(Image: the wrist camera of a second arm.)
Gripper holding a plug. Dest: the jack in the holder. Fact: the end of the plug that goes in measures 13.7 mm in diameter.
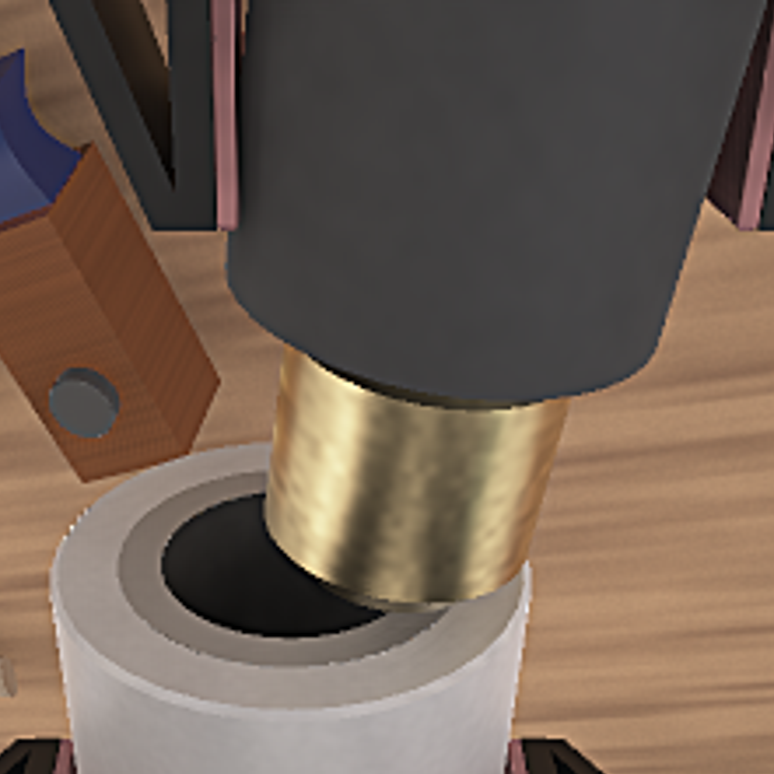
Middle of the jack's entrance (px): [290, 560]
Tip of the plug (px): [390, 558]
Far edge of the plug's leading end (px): [389, 509]
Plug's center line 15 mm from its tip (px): [447, 269]
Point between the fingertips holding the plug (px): [470, 195]
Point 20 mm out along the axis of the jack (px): [290, 174]
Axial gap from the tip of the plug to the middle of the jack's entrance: 2.1 mm
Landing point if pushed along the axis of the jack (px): [388, 592]
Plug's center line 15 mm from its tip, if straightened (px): [407, 268]
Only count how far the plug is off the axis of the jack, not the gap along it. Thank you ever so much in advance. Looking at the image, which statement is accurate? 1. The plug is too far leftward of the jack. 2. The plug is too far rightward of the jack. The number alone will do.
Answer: 2
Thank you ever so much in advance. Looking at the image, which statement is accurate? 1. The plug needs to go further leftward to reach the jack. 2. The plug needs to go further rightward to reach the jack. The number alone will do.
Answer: 1
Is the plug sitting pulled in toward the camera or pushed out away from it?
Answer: Pulled in toward the camera, 2.7 mm.
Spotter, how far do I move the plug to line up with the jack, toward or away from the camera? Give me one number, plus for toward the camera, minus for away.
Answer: -2.7 mm
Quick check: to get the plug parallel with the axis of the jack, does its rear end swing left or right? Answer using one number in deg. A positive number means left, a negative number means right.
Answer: 7
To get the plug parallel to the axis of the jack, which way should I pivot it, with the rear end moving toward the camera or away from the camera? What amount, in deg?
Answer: 1° toward
